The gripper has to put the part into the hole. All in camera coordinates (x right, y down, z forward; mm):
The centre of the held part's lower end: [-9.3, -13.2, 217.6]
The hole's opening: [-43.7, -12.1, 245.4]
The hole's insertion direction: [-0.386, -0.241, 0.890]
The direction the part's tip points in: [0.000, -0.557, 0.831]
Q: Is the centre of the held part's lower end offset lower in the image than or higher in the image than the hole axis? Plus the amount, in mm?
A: 8.3 mm higher
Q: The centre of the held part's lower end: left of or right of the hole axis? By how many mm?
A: 21.5 mm right
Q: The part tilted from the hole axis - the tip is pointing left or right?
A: Right
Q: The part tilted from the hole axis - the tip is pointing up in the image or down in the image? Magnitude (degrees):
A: 19° up
